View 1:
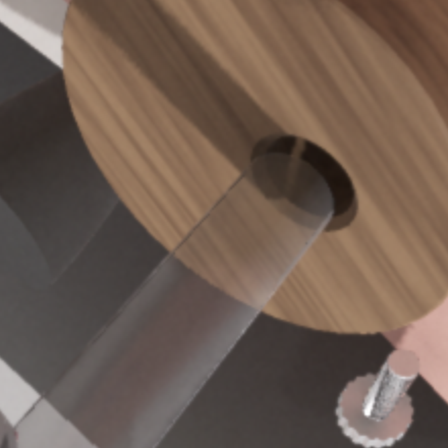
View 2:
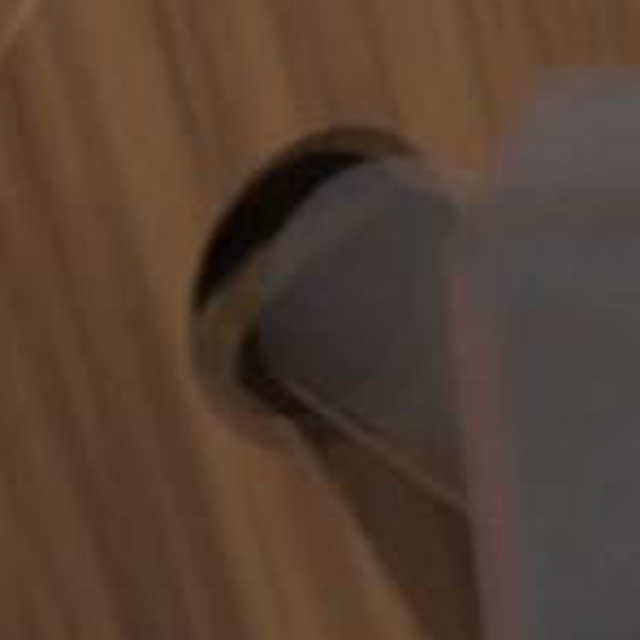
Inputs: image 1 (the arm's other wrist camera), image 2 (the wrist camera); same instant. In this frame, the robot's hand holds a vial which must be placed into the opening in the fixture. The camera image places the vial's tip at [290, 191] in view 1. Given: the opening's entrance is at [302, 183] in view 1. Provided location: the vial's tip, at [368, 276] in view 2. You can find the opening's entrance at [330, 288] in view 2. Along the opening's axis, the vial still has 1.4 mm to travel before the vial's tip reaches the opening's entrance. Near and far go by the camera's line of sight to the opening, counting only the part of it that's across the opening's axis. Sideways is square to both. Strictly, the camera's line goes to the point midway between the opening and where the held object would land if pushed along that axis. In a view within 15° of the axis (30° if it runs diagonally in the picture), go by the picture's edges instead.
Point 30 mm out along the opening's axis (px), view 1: [194, 304]
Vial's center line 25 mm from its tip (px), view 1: [214, 281]
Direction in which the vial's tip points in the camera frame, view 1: [0.58, -0.61, 0.54]
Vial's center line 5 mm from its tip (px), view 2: [409, 302]
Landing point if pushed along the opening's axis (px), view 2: [354, 272]
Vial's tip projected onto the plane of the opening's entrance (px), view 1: [294, 186]

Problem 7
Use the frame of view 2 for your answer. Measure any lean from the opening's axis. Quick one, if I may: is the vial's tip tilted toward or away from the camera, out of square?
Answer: Away

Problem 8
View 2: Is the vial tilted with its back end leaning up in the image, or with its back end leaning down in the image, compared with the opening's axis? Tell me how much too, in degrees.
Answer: 8° down

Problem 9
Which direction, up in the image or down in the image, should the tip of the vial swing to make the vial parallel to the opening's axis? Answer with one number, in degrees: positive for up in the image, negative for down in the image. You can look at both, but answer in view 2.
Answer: -8

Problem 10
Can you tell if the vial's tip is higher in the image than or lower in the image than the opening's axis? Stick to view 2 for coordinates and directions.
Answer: Higher

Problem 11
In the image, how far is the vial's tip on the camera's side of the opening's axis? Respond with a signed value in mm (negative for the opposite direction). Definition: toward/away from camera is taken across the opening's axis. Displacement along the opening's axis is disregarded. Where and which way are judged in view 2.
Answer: -1.4

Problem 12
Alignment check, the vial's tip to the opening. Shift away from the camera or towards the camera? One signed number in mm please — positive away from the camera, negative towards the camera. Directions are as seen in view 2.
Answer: -1.4

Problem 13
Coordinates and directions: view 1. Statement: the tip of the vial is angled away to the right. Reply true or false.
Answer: false

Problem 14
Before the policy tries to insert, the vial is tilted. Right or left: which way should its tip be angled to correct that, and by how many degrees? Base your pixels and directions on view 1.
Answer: Right, 2 degrees
